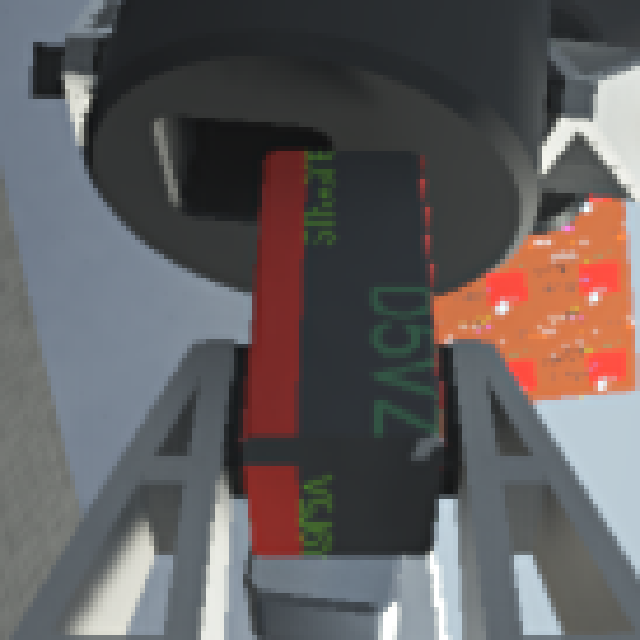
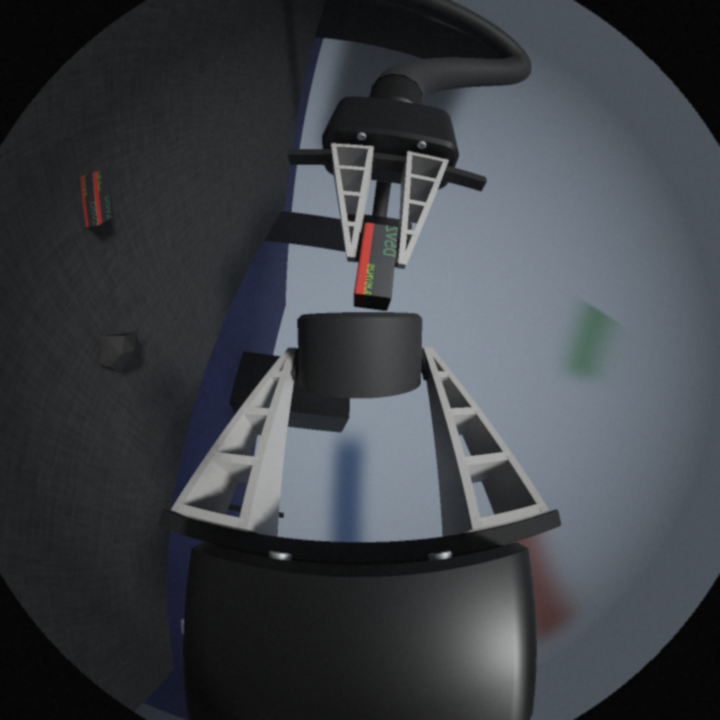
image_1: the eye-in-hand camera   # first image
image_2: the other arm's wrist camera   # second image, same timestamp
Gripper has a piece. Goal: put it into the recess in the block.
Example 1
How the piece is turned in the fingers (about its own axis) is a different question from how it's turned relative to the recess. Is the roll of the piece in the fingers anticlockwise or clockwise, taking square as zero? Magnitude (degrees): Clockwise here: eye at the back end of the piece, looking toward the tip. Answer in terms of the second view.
0 degrees
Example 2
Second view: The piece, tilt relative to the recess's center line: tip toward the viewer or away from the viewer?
Toward
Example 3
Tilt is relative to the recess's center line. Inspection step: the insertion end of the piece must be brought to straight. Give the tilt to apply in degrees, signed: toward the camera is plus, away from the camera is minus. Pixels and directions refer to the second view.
-19°
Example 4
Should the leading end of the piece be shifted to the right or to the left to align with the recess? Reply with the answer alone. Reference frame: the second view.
Left
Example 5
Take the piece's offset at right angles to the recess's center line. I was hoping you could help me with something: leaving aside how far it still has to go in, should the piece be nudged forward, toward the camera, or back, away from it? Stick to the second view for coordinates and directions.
forward
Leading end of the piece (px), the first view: [343, 214]
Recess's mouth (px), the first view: [248, 175]
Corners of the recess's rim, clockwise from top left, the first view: [156, 118], [326, 132], [331, 228], [179, 213]
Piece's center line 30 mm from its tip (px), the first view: [343, 438]
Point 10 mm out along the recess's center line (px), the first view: [230, 256]
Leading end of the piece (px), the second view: [371, 302]
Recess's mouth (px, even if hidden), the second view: [345, 314]
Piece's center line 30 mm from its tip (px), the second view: [378, 245]
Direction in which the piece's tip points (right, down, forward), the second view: [-0.13, 0.98, -0.18]
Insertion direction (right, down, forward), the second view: [0.01, 0.99, 0.15]
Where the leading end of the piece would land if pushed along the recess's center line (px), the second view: [371, 314]
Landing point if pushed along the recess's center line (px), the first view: [349, 175]
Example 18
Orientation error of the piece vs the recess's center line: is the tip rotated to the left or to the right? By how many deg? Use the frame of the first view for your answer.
Left, 5 degrees
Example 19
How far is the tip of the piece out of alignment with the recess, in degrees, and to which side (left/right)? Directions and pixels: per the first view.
5 degrees, left
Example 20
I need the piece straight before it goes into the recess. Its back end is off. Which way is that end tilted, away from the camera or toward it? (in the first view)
Toward the camera.
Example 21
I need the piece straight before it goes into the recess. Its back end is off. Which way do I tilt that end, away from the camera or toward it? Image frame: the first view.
Away from the camera.
